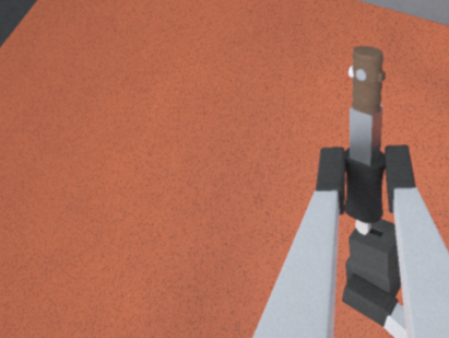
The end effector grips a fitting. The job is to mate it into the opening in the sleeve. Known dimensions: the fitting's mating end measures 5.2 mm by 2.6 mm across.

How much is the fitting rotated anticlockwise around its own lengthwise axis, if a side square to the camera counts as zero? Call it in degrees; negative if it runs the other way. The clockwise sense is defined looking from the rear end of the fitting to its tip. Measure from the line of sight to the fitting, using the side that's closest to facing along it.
-29
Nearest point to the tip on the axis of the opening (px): [376, 217]
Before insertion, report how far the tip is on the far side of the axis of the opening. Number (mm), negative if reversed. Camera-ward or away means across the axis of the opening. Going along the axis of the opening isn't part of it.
-7.7
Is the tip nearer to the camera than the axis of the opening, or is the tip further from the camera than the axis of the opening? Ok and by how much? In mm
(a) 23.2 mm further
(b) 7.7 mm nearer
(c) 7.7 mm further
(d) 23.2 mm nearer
b
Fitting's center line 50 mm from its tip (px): [365, 127]
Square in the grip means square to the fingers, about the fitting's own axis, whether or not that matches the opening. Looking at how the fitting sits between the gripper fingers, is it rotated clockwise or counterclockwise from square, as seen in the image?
Clockwise
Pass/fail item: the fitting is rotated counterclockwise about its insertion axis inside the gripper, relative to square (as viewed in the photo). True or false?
False
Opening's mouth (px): [376, 232]
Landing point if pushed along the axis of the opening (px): [363, 247]
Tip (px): [363, 232]
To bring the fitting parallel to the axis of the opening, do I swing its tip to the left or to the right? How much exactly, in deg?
Right, 2 degrees
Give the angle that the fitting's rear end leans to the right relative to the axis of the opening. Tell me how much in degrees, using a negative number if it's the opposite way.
2
